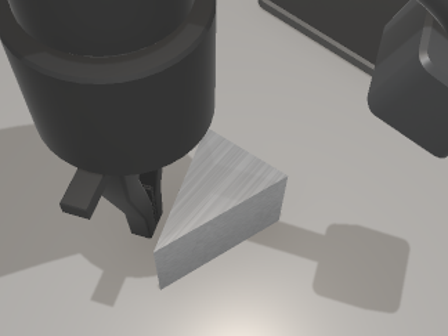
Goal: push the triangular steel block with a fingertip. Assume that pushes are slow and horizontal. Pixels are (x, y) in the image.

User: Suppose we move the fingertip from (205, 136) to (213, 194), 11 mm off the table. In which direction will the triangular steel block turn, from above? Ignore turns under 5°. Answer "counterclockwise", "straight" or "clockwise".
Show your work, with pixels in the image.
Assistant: In the image, it goes mostly down.
The center of mass is at (216, 206). Projected to the push's height, it's at (216, 215).
The push's line passes through the center of mass.
Pushing down, through the center of mass, slides it with almost no turn.
Answer: straight
